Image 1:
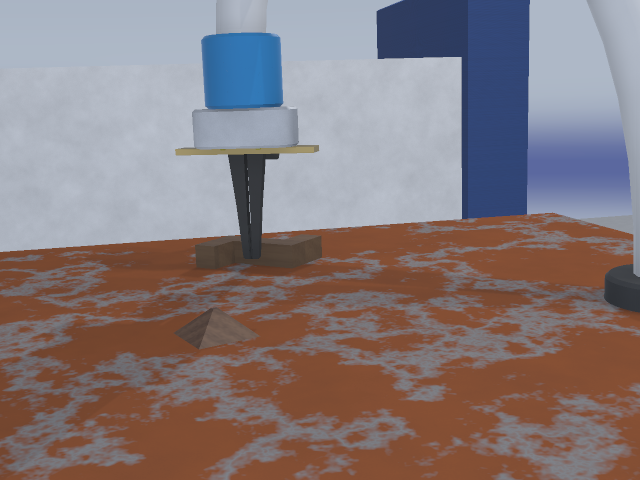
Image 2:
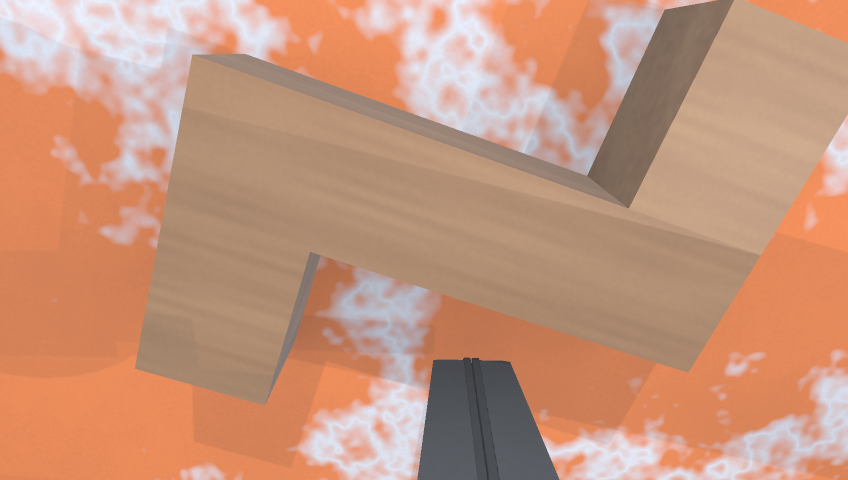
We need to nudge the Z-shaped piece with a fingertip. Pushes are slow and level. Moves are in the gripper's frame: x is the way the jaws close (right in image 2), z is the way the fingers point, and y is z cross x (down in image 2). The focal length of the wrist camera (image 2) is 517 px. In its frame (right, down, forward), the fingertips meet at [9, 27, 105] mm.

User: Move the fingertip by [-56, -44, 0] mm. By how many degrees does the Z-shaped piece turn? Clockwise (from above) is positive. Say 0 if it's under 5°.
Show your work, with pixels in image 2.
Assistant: The push goes from [470, 372] to [162, 150].
In image 2, it goes mostly left.
The center of mass is at [462, 210].
The push's line passes below the center of mass.
Pushing left, below the center of mass, turns it clockwise.
Answer: 27
